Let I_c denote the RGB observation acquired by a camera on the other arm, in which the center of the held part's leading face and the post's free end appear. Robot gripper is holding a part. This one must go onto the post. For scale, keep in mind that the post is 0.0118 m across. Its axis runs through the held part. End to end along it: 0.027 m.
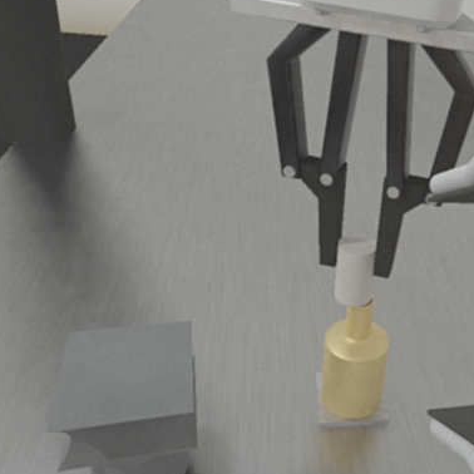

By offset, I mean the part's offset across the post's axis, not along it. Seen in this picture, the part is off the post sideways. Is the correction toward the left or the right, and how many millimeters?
Toward the right, 3.8 mm
